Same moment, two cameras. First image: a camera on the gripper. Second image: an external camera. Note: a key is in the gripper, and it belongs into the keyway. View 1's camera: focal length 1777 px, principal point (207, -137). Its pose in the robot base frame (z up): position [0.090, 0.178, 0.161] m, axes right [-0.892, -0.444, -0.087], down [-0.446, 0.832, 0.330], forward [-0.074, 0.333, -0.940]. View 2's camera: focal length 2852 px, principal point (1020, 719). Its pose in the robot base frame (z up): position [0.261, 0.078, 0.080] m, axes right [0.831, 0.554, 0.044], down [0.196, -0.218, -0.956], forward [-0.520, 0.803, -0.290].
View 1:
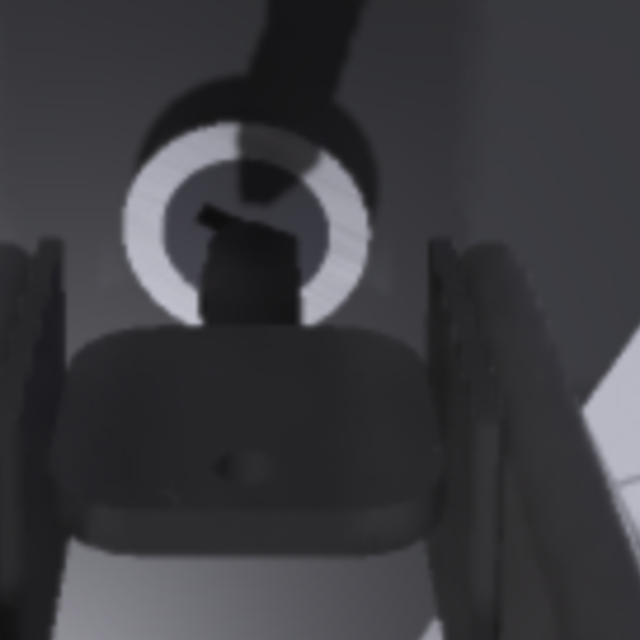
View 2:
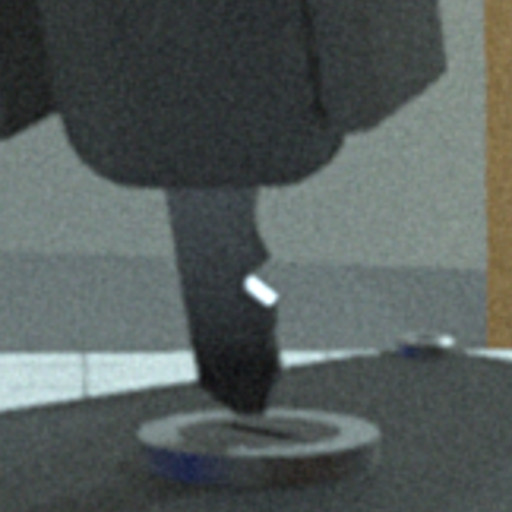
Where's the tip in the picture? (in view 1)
(245, 233)

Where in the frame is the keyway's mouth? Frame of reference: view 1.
(245, 233)

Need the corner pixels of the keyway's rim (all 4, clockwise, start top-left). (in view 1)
(205, 201), (297, 245), (285, 265), (193, 221)

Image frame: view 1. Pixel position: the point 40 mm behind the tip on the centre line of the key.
(246, 479)

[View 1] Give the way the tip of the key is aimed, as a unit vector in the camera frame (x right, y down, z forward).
[0.02, -0.19, 0.98]

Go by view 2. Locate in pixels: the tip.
(252, 412)

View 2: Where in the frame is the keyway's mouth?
(259, 431)

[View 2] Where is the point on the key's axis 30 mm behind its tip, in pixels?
(199, 83)

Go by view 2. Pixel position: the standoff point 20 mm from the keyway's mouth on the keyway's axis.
(252, 212)

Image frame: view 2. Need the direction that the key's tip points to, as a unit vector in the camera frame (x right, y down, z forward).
[0.04, 0.91, 0.42]

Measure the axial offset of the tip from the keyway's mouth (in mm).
2 mm

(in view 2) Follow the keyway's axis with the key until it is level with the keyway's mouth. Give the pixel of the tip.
(253, 434)

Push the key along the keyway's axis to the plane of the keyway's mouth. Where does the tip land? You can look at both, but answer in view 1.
(246, 221)

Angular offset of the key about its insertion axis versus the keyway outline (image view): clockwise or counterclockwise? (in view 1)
counterclockwise

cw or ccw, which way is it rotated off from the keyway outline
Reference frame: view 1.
ccw

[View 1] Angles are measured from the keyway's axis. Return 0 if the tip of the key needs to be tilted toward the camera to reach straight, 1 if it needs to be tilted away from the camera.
0

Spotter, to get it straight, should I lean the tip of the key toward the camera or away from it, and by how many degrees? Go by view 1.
Toward the camera, 8.9°

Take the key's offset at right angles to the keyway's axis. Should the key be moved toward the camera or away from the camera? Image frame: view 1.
away from the camera

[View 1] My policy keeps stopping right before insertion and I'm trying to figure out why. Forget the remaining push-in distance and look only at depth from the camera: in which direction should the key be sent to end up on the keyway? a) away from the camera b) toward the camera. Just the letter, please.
a

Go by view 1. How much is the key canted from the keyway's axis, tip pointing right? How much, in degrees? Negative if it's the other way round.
-2.9

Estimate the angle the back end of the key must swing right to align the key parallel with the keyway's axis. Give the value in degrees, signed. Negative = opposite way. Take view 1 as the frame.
-2.9

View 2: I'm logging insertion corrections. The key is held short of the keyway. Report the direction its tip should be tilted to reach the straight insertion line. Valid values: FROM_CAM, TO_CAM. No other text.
TO_CAM

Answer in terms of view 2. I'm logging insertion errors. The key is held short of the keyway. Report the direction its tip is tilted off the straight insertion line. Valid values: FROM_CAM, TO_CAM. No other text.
FROM_CAM
